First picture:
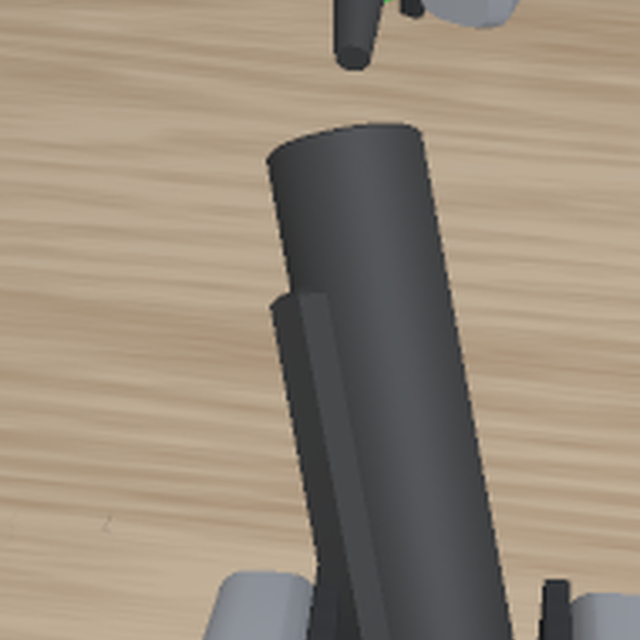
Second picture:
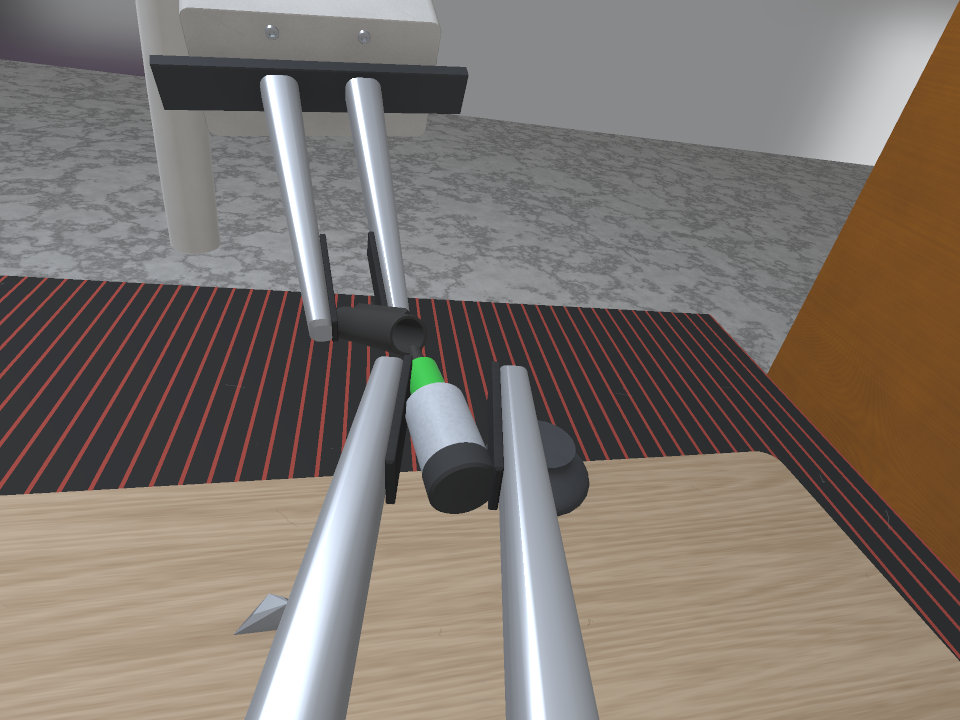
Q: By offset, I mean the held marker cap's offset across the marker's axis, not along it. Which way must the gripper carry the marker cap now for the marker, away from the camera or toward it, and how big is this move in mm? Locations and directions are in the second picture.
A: Toward the camera, 0.7 mm.

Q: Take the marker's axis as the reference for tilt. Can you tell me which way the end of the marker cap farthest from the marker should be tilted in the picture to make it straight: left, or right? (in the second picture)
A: Right

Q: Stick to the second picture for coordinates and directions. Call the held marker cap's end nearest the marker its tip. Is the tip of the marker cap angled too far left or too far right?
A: Too far right

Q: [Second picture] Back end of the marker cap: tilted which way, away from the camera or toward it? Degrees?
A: Away from the camera, 23°
